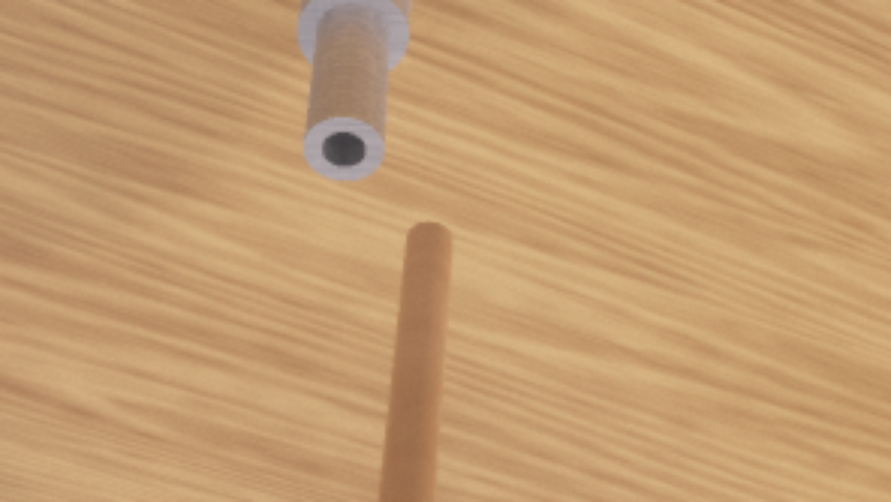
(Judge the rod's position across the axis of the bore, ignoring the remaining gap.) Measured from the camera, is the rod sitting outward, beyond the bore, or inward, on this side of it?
Inward

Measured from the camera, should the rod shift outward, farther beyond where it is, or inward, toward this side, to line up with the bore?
Outward

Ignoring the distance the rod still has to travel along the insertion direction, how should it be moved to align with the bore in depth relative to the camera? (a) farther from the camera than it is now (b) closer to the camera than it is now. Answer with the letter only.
a

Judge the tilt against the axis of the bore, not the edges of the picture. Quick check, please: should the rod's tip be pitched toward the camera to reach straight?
Yes

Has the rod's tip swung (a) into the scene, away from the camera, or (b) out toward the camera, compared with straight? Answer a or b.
a

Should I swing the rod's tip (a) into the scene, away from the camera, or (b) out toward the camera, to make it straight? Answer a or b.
b

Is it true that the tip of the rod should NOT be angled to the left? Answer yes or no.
no

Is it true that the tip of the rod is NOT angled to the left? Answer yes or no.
yes

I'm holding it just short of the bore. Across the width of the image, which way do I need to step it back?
To the left.
